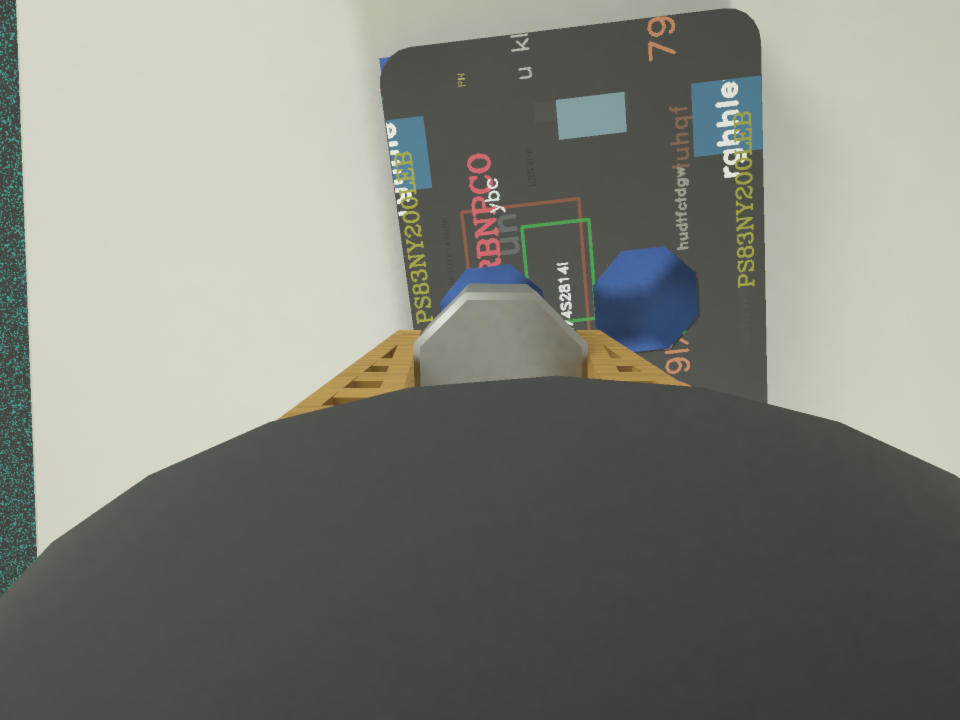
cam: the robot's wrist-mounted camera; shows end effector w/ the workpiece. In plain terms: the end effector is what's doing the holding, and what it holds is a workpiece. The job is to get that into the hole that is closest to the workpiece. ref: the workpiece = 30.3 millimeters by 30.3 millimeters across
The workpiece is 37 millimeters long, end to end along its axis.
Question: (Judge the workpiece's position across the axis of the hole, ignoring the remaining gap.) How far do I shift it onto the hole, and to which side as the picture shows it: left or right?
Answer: 1 mm to the right
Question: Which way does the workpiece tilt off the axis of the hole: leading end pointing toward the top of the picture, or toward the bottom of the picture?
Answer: down
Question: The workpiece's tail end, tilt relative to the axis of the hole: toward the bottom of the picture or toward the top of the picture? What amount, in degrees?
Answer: 5° up
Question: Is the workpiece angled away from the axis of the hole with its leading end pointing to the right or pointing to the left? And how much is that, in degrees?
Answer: 0°
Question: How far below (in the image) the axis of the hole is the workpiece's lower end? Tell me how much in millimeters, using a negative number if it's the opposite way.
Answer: -6
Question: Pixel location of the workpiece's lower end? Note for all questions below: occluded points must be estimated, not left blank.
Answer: (497, 351)
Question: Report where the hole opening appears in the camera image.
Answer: (493, 318)
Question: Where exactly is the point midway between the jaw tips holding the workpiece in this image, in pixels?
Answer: (498, 370)
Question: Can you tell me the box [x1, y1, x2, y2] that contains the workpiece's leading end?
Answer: [435, 288, 559, 411]
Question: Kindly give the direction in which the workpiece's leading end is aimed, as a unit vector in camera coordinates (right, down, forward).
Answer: [0.01, -0.15, 0.99]
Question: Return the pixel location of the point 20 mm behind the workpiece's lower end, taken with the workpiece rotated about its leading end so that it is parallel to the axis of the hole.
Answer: (499, 374)
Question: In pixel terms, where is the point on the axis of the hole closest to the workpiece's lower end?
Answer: (500, 378)
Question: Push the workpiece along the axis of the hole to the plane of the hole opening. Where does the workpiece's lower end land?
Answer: (491, 299)
